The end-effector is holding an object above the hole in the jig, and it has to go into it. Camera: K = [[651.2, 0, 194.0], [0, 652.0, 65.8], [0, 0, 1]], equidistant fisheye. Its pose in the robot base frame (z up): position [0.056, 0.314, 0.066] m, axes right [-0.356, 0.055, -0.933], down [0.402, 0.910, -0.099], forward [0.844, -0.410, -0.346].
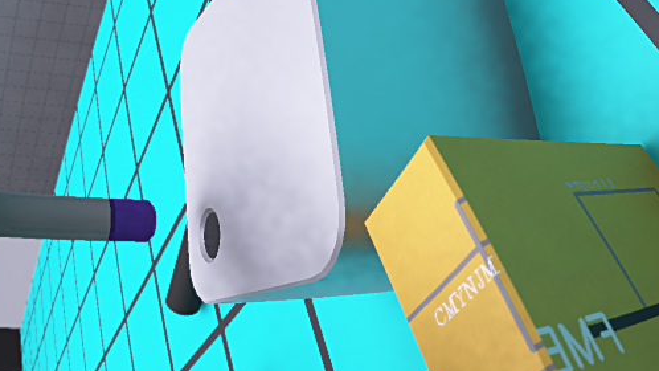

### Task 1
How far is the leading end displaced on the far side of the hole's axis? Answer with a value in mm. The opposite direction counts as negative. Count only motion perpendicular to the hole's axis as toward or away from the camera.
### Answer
4.8
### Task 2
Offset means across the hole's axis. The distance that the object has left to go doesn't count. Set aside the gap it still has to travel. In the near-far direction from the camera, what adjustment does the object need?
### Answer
Move it nearer the camera.
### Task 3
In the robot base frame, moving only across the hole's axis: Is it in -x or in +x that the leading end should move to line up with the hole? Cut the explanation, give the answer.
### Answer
-x
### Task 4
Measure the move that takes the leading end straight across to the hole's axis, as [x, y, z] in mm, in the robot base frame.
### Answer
[-4.3, 3.5, 0.0]
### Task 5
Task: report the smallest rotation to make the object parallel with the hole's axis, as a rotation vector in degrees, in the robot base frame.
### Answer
[0, 0, 0]
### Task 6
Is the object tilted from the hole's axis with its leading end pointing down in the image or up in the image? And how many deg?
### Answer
0 degrees
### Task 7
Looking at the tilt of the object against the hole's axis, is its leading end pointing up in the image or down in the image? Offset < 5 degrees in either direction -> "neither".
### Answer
neither
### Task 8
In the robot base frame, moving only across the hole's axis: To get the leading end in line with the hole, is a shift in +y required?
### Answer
yes
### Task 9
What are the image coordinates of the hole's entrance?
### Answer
(209, 235)
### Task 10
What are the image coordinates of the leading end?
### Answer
(151, 221)
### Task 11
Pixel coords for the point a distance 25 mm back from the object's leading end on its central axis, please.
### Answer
(22, 215)
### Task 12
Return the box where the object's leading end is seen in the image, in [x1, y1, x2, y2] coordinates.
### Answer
[147, 205, 156, 237]
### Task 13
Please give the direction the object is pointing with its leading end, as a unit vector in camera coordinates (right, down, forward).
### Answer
[0.93, 0.10, 0.35]
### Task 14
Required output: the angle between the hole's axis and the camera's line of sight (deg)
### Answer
68 degrees
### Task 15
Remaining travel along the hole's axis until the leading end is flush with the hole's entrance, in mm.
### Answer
10.0 mm
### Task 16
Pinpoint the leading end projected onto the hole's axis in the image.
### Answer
(159, 234)
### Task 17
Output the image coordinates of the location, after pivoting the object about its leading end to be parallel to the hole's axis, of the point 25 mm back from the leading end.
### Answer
(22, 215)
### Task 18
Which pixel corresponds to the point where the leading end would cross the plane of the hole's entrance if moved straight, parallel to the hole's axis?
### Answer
(199, 222)
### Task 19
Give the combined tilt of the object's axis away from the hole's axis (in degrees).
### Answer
0 degrees
